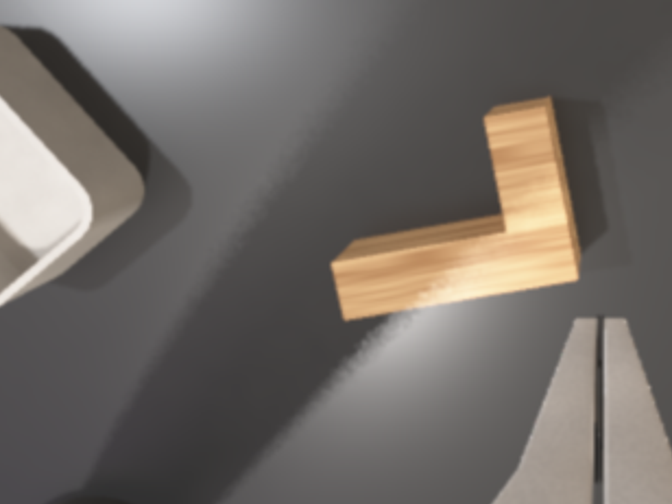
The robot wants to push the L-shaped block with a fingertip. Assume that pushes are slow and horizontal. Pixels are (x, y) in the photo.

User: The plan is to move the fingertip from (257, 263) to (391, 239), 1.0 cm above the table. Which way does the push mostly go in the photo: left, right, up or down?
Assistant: right

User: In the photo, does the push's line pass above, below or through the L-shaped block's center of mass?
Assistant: Through it

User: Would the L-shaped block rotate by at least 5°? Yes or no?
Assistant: No
